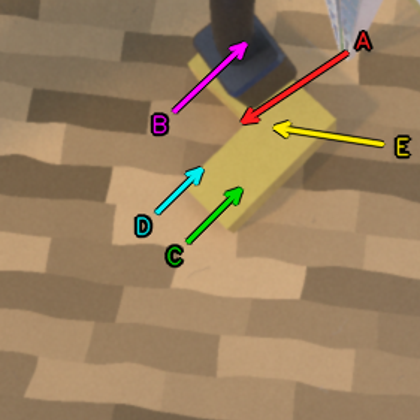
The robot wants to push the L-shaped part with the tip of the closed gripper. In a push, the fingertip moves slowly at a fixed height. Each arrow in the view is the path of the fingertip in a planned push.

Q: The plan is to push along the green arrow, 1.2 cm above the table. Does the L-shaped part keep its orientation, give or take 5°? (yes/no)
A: no
